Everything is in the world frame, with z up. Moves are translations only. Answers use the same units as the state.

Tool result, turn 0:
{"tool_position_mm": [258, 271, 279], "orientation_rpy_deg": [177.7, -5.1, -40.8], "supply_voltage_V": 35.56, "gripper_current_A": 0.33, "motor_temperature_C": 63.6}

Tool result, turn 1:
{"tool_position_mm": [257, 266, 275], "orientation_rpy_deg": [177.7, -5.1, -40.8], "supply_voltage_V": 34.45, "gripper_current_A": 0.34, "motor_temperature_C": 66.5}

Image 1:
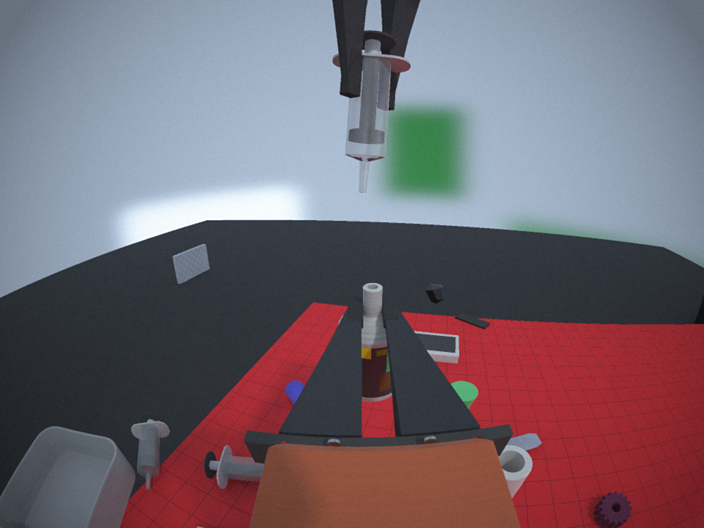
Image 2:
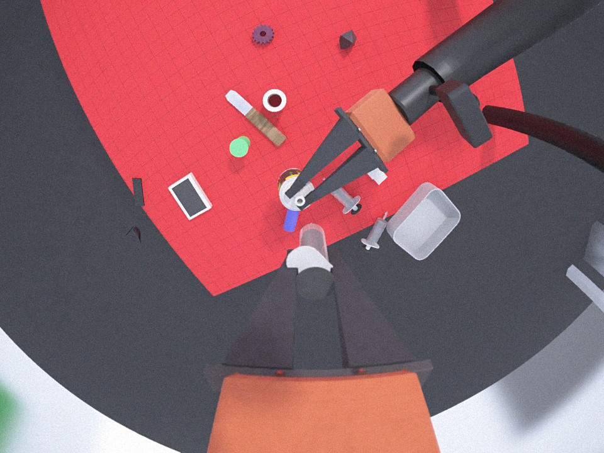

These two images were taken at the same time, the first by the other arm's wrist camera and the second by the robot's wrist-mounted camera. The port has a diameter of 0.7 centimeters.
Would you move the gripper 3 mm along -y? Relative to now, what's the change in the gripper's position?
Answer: [0, -3, 0]
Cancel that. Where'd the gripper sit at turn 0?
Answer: [258, 271, 279]
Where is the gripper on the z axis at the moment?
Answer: 275 mm
